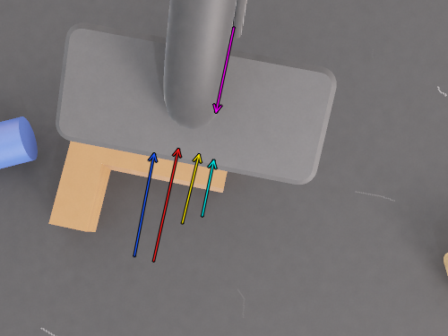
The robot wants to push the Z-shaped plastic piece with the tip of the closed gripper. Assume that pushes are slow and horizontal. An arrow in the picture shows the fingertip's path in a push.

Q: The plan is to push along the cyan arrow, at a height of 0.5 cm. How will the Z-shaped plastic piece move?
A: It slides, and turns counterclockwise by about 20° (seen from above).
